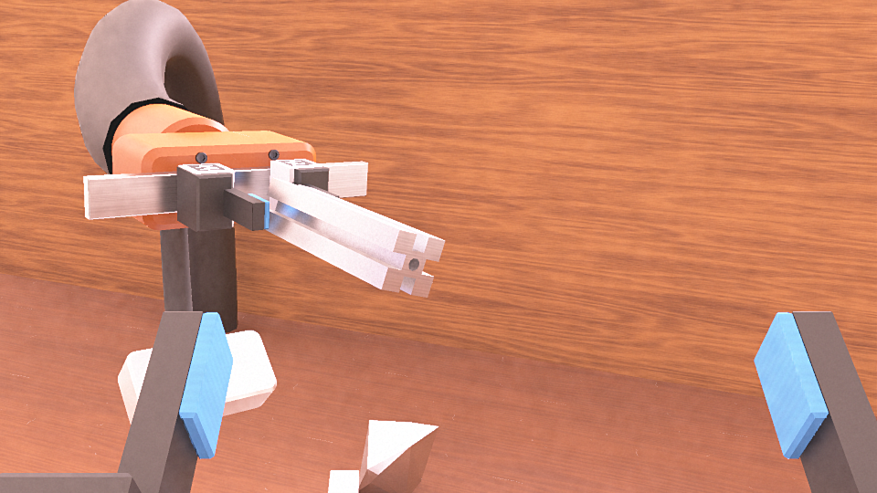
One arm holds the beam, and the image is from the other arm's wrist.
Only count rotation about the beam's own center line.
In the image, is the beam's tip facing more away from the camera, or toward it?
Toward

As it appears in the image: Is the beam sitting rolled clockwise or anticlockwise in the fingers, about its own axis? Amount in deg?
Clockwise, 17°

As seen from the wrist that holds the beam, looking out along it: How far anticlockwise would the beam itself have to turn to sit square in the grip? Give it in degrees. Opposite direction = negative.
-17
